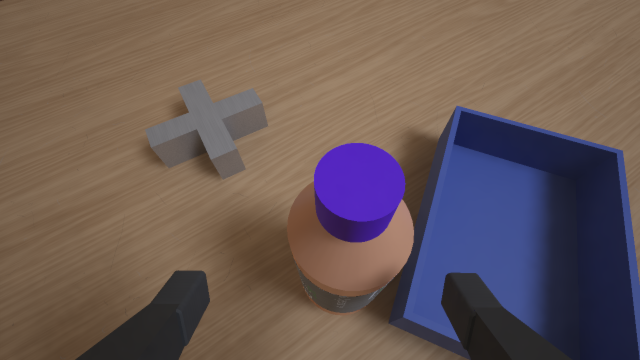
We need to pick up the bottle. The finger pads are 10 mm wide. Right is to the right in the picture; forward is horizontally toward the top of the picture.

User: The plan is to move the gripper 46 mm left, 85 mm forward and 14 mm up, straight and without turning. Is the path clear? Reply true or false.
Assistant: false
